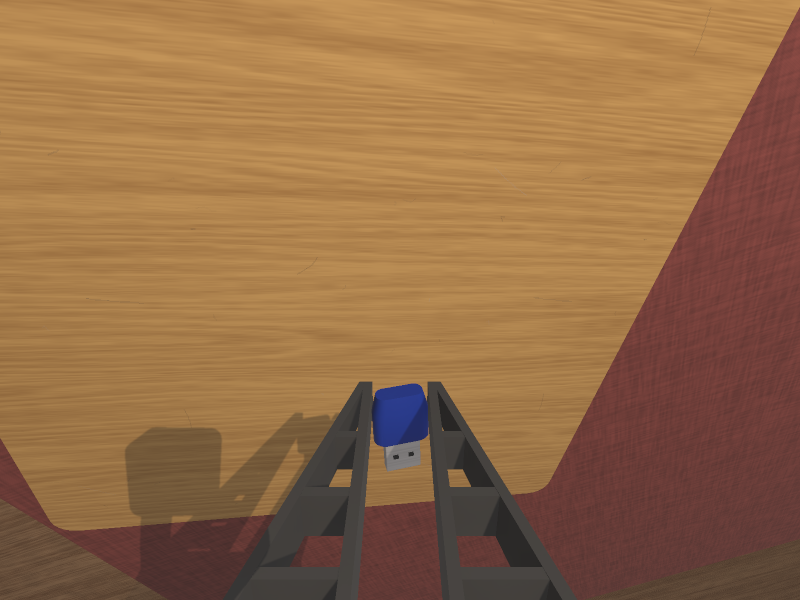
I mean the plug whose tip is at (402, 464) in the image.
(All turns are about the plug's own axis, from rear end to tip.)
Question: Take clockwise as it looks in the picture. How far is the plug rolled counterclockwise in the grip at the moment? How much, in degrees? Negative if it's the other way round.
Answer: +14
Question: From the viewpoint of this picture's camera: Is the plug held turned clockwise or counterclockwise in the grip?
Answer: counterclockwise
